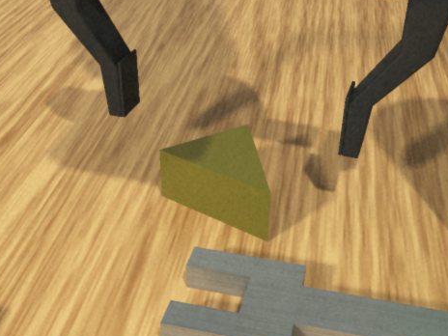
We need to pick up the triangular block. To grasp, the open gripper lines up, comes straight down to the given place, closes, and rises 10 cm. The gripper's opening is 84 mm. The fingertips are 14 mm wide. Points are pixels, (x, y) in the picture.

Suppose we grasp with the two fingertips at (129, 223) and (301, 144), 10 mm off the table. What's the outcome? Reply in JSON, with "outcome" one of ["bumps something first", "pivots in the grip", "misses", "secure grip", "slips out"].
{"outcome": "secure grip"}
